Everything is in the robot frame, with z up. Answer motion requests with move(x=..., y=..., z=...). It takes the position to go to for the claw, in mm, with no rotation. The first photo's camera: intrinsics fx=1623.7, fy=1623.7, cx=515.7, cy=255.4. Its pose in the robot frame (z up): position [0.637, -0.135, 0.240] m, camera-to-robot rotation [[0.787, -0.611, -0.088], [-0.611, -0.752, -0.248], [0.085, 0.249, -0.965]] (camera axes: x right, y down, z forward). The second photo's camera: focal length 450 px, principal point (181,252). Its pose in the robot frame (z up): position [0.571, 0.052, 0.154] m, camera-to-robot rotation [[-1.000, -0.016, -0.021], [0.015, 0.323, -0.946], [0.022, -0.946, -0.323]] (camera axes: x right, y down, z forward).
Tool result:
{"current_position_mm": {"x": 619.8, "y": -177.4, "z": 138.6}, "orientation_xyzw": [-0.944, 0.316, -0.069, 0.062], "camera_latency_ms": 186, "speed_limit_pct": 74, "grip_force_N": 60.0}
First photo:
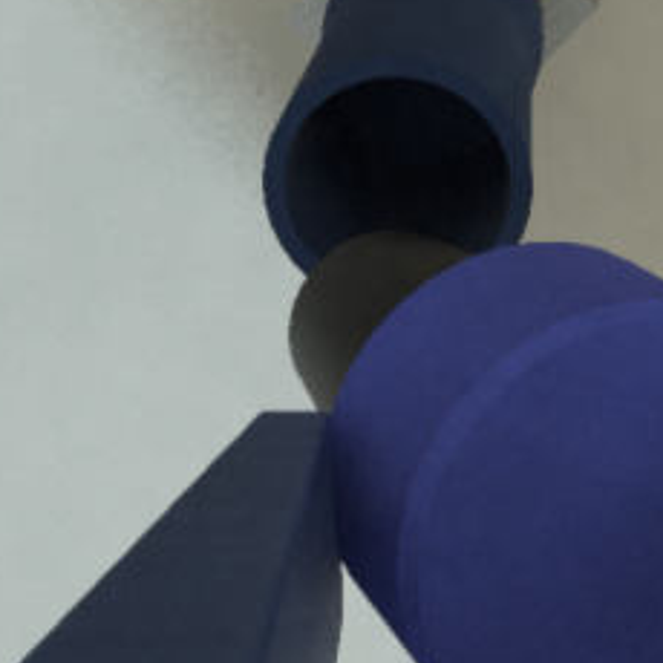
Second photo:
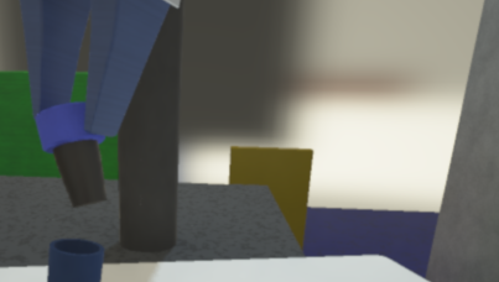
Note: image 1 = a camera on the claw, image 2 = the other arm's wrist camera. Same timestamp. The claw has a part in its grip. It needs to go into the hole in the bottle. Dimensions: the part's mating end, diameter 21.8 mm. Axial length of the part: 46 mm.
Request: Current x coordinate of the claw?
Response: 619.8
